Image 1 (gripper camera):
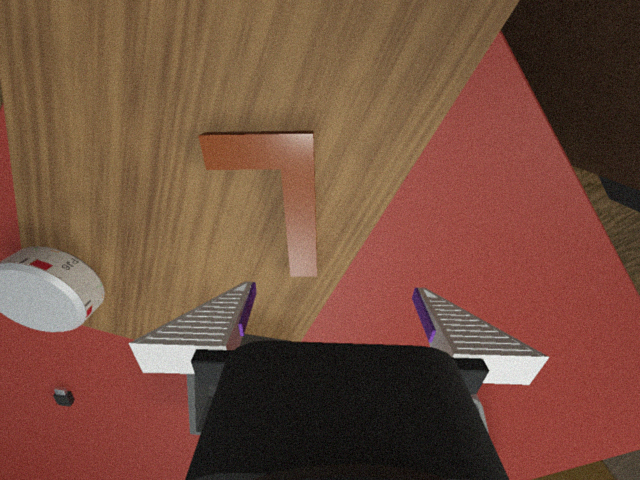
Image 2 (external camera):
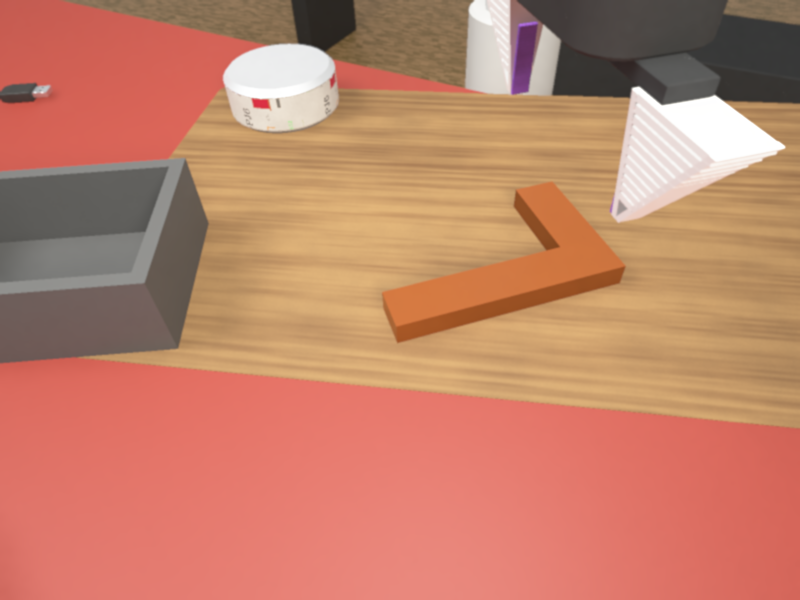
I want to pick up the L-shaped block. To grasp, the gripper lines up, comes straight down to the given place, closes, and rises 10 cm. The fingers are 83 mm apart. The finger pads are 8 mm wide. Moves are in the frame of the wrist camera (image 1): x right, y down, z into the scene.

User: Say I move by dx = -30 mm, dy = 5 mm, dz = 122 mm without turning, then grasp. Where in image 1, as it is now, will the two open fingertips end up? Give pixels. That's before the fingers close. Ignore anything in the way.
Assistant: [254, 270] and [339, 273]

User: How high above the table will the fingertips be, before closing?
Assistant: 6 mm

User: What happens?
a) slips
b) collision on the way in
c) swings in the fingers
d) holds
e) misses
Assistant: d

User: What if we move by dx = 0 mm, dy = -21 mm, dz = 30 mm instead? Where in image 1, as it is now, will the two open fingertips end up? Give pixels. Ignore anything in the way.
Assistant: [267, 245] and [397, 250]

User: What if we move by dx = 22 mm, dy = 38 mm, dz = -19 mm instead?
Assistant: [295, 376] and [475, 382]

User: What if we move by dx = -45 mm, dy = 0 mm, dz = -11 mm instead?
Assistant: [159, 291] and [329, 297]

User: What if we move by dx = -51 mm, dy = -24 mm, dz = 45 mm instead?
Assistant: [197, 242] and [317, 246]

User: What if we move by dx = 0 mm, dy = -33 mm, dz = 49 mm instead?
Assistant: [272, 228] and [389, 233]

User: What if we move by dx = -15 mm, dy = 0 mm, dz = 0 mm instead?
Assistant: [227, 287] and [384, 292]

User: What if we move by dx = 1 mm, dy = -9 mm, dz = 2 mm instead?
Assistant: [258, 270] and [413, 275]

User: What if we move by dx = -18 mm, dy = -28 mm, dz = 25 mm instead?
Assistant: [237, 235] and [370, 240]
